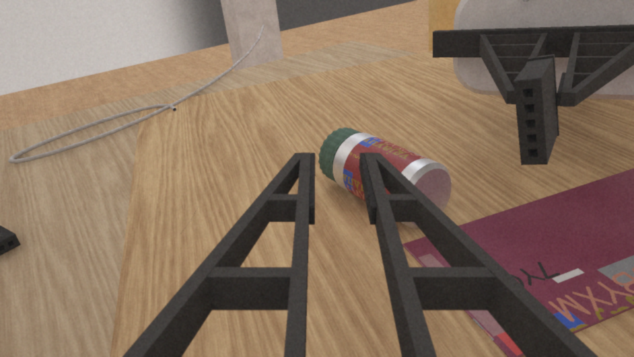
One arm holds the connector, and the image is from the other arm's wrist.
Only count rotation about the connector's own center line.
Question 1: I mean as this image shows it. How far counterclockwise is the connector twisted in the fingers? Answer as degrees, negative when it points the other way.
+9

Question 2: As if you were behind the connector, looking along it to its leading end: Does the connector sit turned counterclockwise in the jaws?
No
